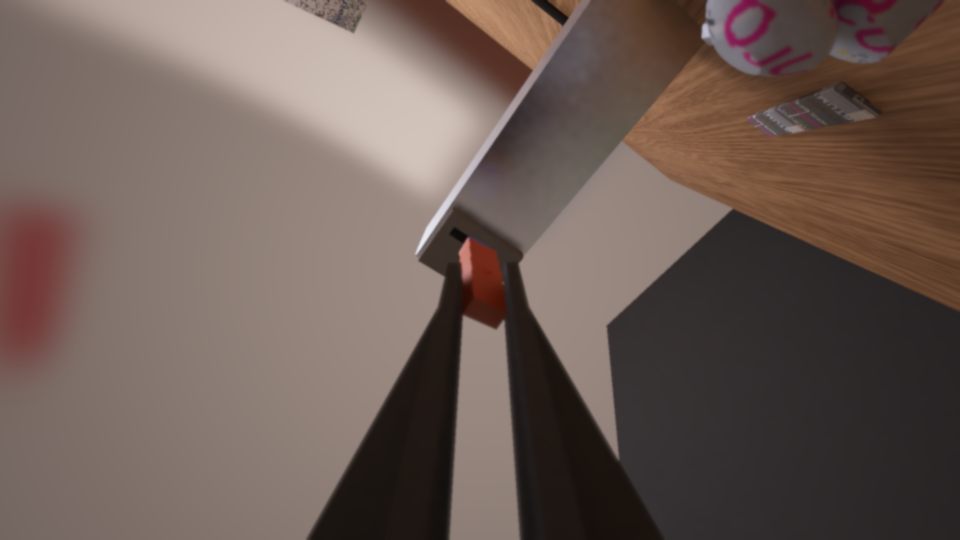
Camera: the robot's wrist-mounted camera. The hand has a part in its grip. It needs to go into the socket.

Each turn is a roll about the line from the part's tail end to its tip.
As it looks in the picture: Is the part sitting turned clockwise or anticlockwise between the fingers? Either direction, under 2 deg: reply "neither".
Clockwise
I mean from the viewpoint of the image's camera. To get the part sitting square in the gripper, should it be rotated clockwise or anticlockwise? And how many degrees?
Anticlockwise, 31 deg
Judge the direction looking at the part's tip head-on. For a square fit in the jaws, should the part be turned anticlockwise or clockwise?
Clockwise
